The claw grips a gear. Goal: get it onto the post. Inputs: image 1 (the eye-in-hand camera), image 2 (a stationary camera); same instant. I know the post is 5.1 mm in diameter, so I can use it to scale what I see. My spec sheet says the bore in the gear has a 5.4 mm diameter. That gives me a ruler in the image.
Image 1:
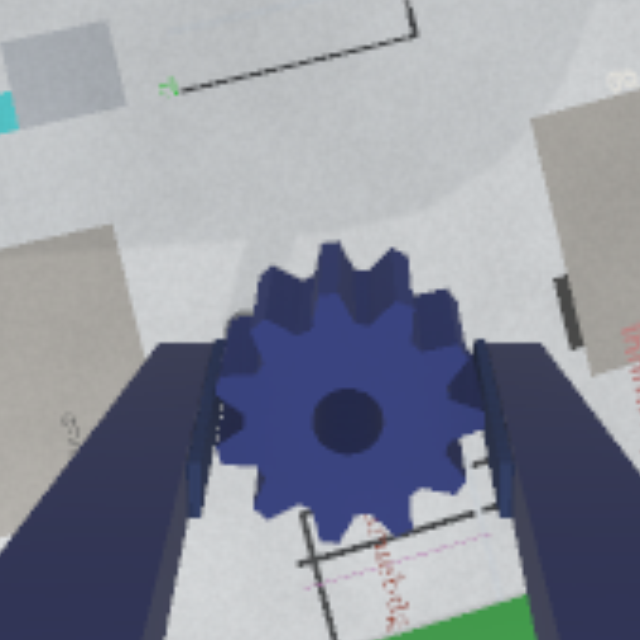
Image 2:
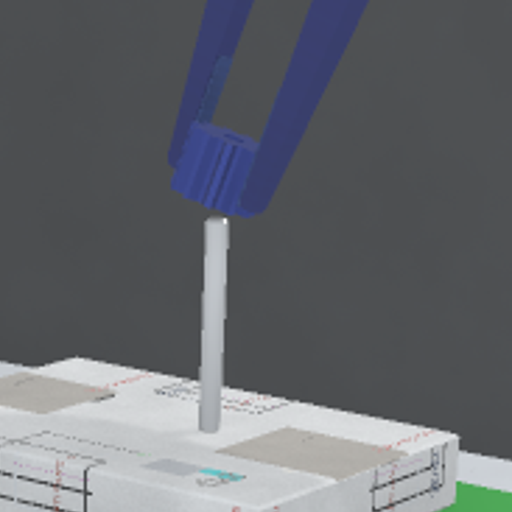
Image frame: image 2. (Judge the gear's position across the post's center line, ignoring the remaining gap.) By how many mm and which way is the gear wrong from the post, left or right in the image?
1.5 mm left

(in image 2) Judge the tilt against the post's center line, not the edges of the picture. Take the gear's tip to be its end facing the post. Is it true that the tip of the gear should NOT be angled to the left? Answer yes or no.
yes

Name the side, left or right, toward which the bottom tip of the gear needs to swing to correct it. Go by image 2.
right

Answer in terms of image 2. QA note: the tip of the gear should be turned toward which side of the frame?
Right

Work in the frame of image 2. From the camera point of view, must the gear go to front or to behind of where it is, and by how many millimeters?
To behind, 2.5 mm

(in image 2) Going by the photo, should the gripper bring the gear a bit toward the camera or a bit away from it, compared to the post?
A bit away from the camera, 2.5 mm.

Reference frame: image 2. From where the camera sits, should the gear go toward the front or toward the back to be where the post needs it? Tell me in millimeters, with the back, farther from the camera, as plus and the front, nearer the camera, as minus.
+2.5 mm
